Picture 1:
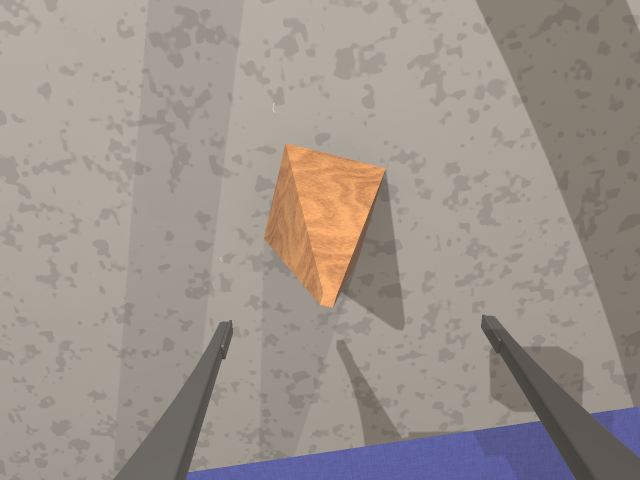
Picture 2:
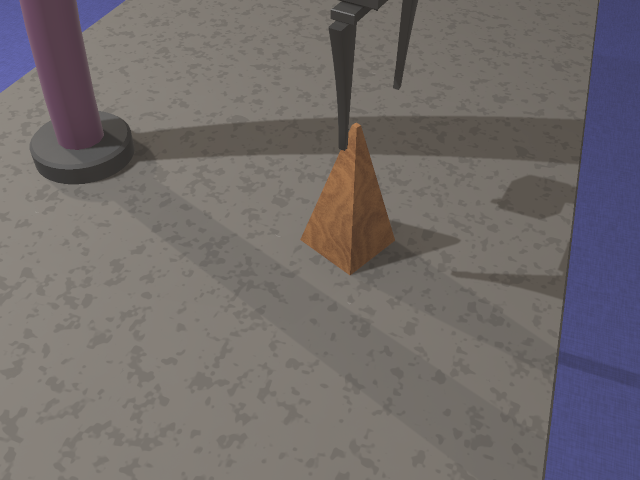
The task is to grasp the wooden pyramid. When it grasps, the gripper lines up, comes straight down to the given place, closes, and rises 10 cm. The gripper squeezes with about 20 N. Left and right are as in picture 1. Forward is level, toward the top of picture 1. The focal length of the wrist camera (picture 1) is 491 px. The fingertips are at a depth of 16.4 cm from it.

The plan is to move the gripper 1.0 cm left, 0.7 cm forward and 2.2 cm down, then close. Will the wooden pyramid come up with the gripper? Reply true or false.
true
